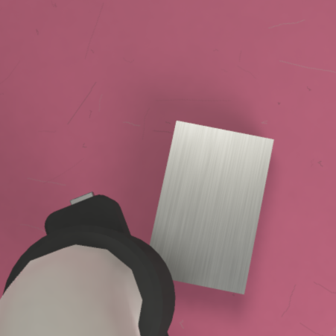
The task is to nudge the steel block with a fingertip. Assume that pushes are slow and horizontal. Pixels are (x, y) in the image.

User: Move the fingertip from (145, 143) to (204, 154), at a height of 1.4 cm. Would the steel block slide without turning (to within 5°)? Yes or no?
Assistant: No
